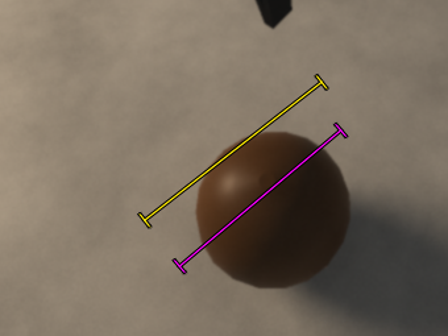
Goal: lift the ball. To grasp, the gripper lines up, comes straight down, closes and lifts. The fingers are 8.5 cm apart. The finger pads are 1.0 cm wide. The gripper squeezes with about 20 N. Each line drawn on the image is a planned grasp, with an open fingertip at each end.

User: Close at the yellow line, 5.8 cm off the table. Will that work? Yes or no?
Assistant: No
